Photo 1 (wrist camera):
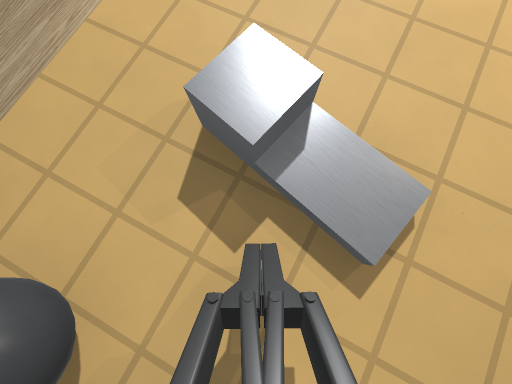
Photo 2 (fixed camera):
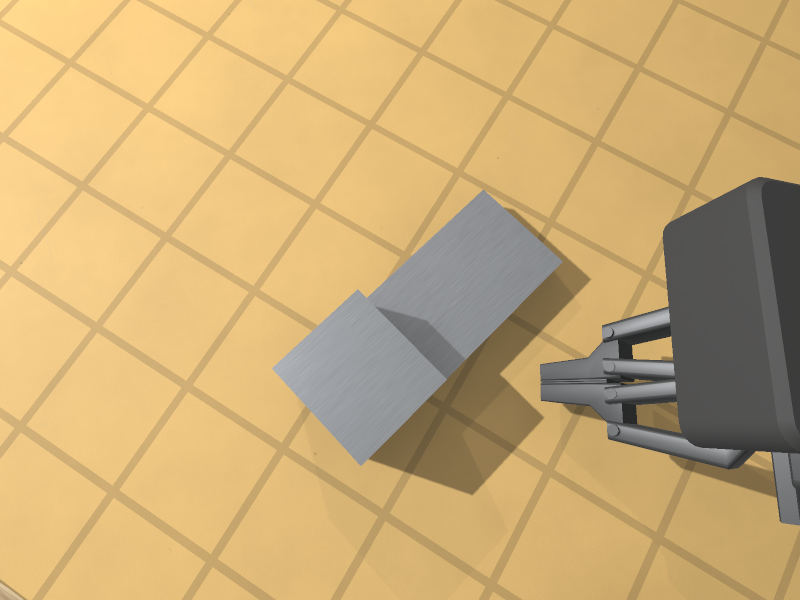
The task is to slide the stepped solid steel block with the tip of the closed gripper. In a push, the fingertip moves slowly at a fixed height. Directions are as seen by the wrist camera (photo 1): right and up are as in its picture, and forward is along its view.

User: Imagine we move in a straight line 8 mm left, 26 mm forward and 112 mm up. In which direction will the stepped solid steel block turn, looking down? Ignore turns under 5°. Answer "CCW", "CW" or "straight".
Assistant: CW
